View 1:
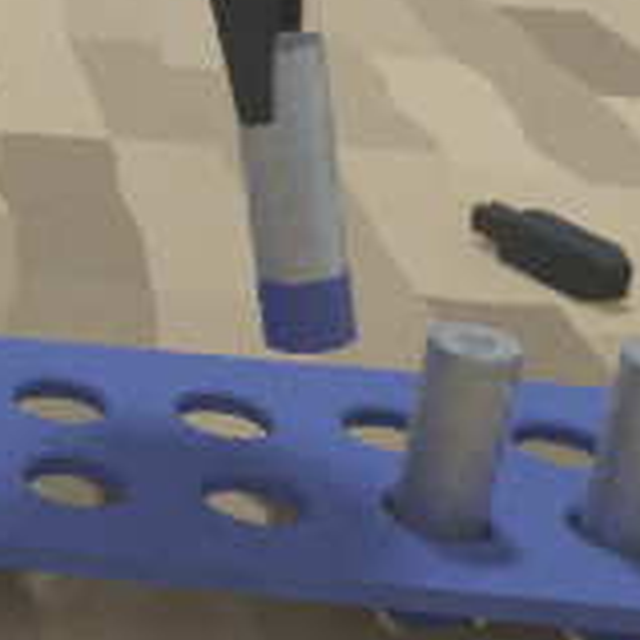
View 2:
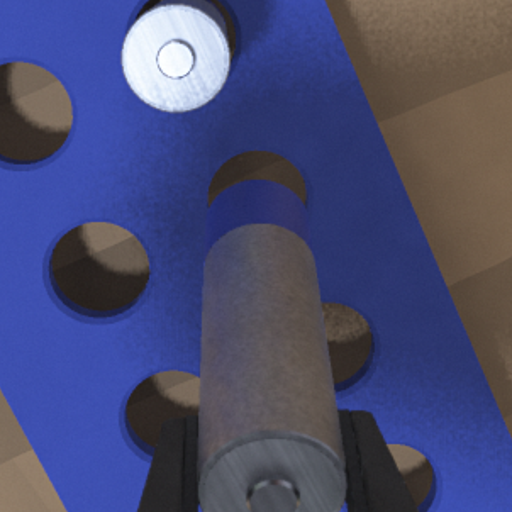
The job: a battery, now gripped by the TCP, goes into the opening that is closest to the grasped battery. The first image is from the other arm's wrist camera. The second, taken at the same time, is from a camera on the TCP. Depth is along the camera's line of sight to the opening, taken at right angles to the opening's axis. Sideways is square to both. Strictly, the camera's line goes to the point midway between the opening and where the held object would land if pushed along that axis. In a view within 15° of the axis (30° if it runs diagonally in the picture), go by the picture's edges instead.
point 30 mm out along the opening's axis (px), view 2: (266,251)
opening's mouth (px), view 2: (257,201)
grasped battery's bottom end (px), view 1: (310,340)
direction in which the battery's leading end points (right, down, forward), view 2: [-0.05, -0.45, 0.89]
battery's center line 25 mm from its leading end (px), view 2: (263,332)
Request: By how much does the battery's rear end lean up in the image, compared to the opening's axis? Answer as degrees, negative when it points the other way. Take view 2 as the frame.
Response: -15.1
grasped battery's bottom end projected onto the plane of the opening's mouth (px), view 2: (249,178)
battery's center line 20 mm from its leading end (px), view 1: (296,222)
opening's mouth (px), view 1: (255,495)
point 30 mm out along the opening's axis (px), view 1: (283,335)
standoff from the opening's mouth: 29.7 mm
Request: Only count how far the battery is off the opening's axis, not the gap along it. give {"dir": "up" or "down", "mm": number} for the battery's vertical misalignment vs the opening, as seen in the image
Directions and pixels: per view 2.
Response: {"dir": "up", "mm": 3.9}
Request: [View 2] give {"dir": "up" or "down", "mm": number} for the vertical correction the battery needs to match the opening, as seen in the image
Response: {"dir": "down", "mm": 3.9}
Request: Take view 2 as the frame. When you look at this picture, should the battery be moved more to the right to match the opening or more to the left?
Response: right
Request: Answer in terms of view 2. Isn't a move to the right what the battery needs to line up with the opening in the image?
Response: Yes
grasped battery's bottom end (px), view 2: (256,224)
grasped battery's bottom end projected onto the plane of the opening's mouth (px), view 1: (281,498)
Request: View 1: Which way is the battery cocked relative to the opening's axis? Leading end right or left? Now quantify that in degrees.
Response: 14.8° right
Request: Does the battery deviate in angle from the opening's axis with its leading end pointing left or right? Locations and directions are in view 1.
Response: right
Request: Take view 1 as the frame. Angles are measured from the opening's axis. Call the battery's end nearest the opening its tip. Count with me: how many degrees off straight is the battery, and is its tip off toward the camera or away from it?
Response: 2.9 degrees, toward the camera.
